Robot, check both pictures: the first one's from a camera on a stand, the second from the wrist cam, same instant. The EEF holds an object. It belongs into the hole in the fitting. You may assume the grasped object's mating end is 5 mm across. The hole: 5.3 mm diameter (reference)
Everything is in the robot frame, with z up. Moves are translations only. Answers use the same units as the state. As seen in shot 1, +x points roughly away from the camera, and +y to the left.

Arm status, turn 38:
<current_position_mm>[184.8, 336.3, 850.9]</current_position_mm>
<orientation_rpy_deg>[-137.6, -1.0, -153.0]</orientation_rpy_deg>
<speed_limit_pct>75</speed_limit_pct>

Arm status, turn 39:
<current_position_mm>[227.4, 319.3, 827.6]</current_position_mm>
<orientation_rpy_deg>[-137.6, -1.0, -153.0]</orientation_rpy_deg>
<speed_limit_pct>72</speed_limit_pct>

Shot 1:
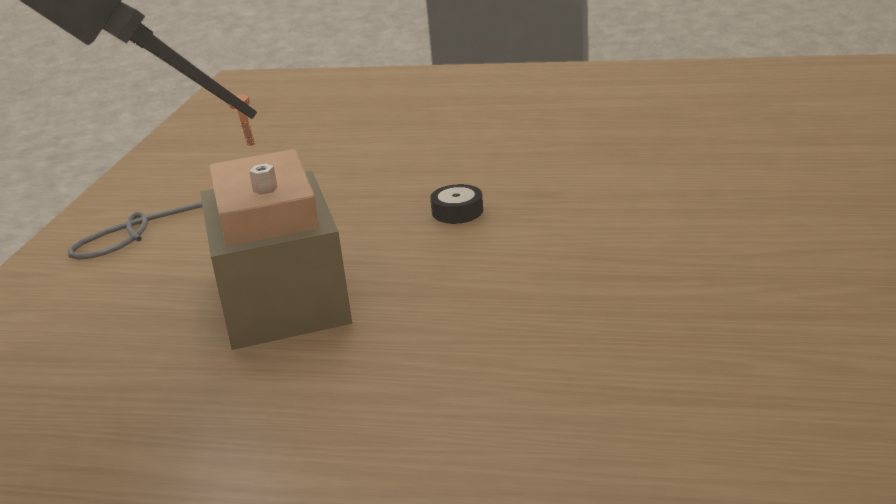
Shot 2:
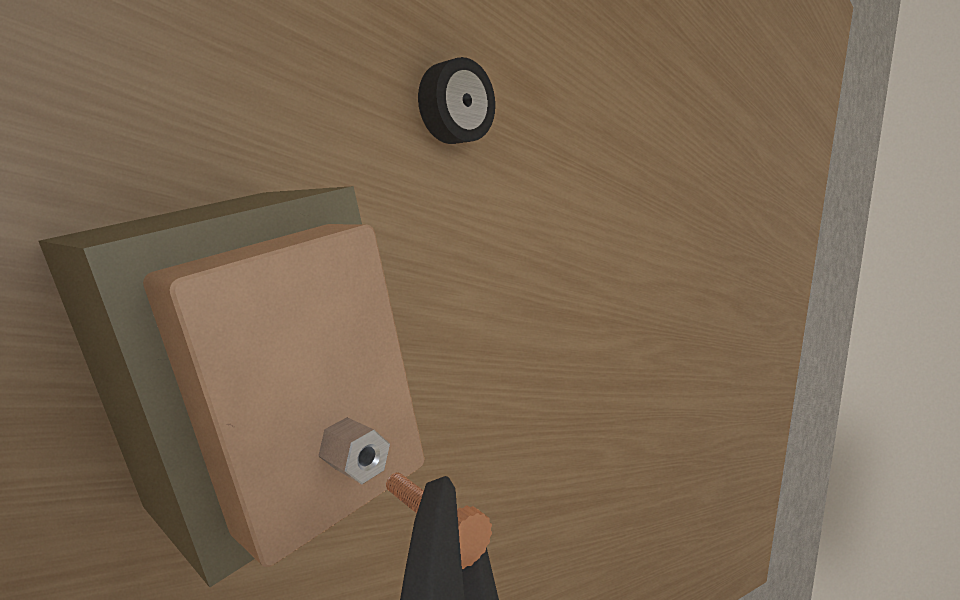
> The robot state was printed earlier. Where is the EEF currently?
[227.4, 319.3, 827.6]

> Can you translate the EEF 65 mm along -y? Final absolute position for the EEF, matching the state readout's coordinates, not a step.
[227.4, 254.3, 827.6]

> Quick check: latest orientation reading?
[-137.6, -1.0, -153.0]
